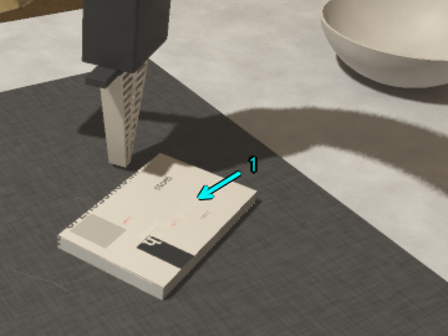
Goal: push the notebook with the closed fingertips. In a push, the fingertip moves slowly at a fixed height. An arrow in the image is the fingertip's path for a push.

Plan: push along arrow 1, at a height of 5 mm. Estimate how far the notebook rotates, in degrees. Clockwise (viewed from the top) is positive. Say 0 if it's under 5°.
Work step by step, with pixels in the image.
The push goes from [238, 173] to [200, 197].
In the image, it goes mostly left.
The center of mass is at [161, 218].
The push's line passes through the center of mass.
Pushing left, through the center of mass, slides it with almost no turn.
Answer: 0
